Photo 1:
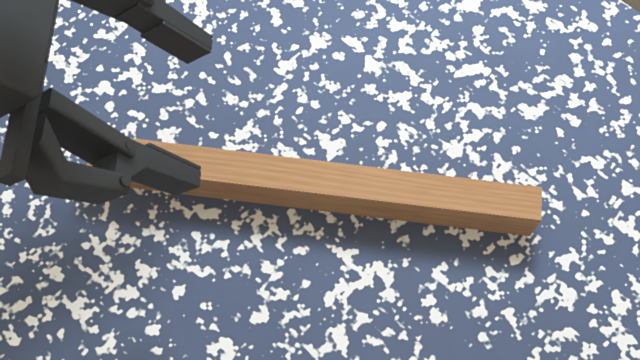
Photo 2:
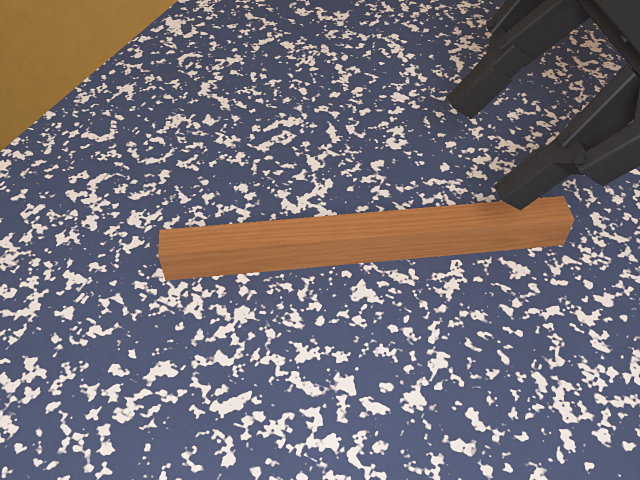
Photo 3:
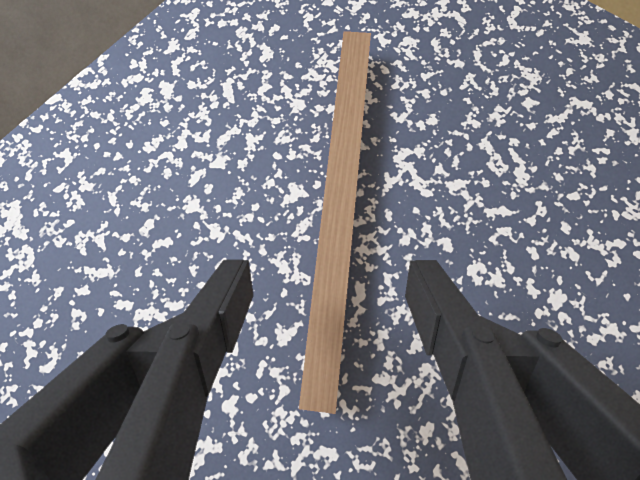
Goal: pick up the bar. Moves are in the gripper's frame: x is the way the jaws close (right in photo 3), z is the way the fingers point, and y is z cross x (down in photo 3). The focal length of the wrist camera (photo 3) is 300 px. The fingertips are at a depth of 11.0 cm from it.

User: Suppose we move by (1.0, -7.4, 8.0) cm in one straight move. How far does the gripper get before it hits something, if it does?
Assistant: All the way

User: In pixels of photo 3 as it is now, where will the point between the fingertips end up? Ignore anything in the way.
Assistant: (349, 61)
